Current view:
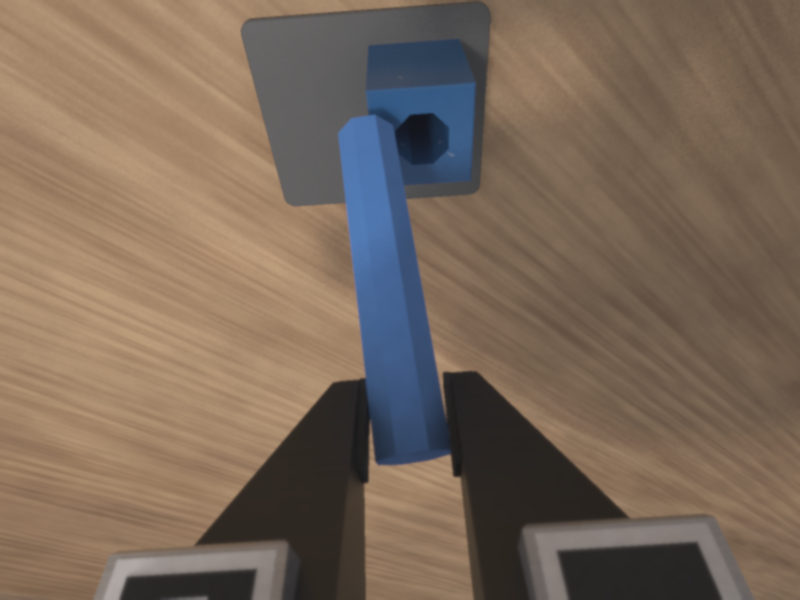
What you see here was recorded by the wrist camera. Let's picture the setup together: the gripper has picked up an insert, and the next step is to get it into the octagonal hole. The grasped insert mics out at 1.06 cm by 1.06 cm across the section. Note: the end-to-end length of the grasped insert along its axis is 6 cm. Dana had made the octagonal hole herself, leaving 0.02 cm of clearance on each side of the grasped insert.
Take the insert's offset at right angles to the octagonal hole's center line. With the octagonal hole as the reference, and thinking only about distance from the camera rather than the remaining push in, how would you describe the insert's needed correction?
Further from the camera
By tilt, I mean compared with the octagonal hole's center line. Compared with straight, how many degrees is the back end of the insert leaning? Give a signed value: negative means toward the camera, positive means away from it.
+19.8°
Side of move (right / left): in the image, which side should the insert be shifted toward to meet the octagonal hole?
Right
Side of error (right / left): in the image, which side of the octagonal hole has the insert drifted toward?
Left
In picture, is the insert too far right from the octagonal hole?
No
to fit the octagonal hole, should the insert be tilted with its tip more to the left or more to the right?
right
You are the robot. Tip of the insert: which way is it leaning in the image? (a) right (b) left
b
